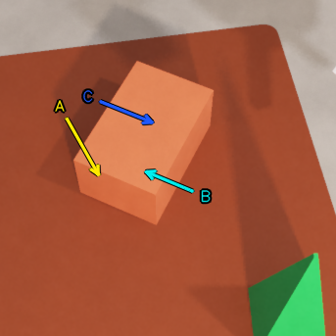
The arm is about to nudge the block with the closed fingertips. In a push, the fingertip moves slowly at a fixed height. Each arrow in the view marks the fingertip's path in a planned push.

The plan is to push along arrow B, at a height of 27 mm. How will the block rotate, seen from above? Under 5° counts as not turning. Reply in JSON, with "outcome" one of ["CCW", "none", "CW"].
{"outcome": "CW"}
